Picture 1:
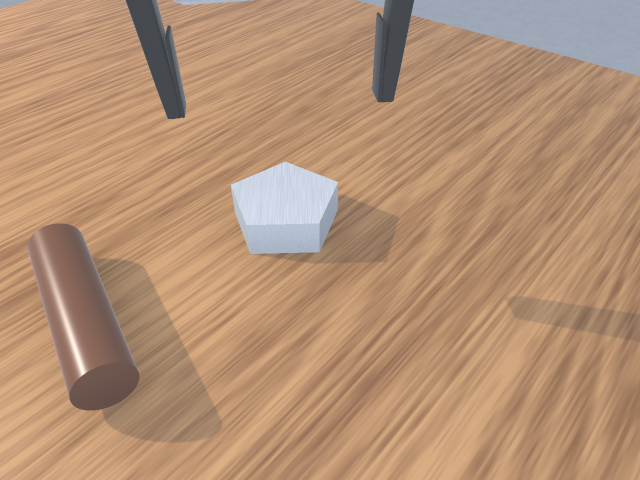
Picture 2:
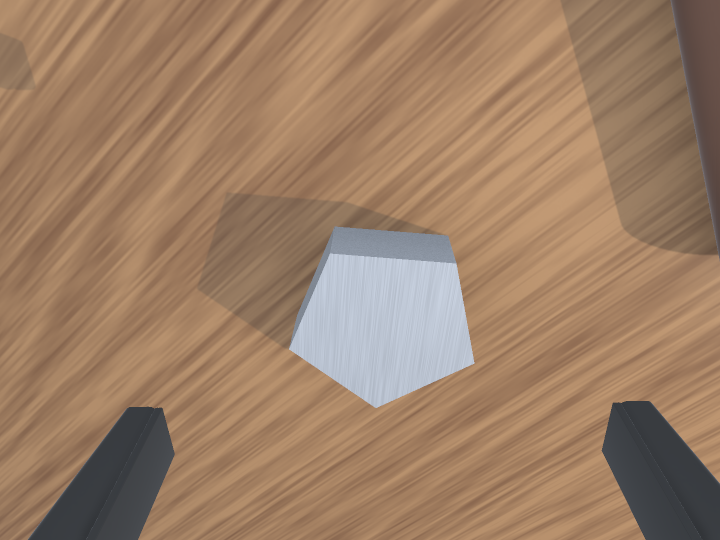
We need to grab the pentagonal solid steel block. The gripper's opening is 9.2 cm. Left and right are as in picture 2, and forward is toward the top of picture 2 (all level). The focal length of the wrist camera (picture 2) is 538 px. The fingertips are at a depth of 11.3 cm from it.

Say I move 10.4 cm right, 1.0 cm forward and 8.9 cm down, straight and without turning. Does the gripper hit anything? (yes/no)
yes

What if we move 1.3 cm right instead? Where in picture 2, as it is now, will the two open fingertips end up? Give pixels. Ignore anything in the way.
(229, 431) and (669, 427)

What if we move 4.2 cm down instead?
(220, 322) and (547, 316)
